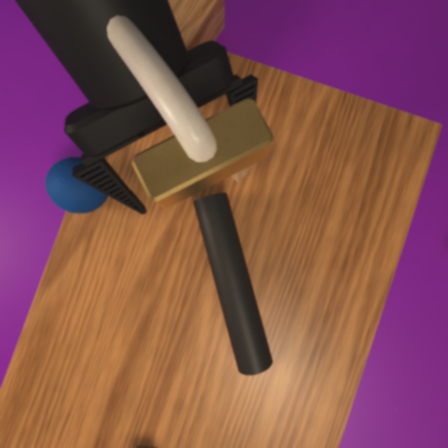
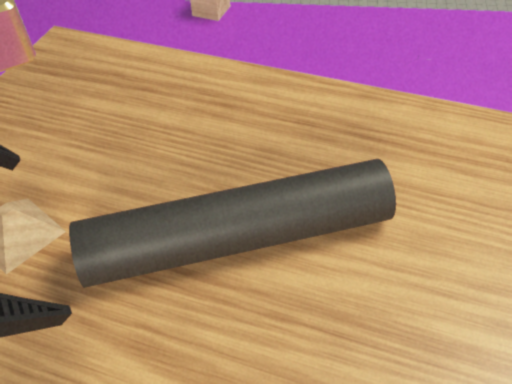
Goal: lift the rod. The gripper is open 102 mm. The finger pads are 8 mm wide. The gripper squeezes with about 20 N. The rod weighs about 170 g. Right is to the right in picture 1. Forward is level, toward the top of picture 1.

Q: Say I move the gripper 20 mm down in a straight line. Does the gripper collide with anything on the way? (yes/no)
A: no
